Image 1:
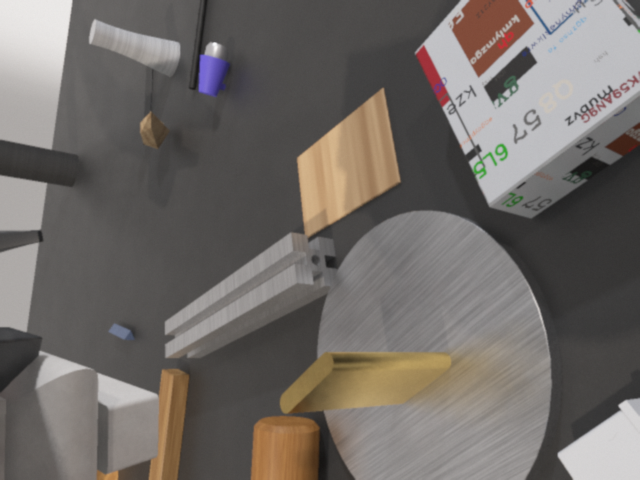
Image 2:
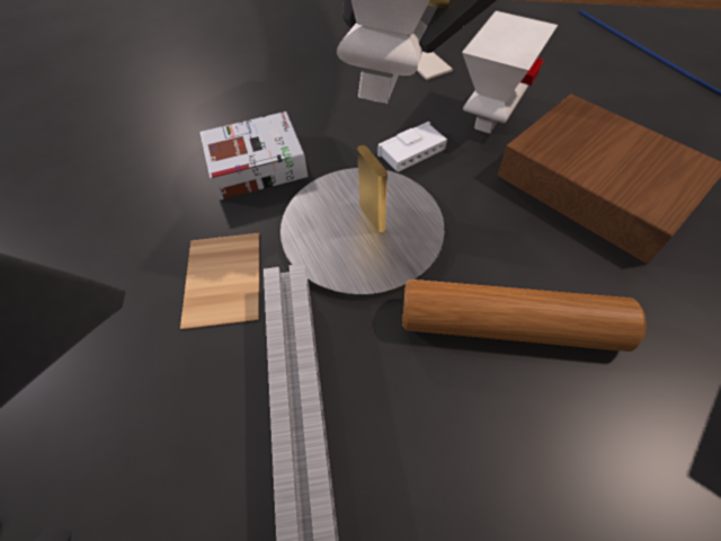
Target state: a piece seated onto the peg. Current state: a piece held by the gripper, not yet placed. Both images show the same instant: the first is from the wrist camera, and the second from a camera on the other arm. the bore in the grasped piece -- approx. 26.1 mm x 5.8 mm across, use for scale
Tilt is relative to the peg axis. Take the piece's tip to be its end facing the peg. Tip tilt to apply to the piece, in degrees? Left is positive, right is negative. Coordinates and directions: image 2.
-9°
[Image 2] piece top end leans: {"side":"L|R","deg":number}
{"side":"R","deg":9}
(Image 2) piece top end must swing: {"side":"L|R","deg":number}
{"side":"L","deg":9}
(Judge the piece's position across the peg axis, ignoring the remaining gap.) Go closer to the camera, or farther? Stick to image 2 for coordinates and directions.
Farther.
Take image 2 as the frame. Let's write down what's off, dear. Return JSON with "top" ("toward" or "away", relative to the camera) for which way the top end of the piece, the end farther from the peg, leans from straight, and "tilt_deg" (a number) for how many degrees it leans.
{"top": "away", "tilt_deg": 12}
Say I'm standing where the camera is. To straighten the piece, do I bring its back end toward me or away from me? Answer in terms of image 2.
Toward
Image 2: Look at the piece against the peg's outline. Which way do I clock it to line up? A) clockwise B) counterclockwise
B
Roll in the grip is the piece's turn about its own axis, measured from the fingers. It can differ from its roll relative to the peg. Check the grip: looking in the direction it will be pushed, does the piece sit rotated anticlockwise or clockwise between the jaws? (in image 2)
It sits rotated anticlockwise between the jaws.
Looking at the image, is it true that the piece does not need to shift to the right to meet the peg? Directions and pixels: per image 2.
Yes
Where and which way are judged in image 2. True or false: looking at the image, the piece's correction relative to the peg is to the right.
False
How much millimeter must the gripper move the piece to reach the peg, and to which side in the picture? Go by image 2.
3.1 mm to the left
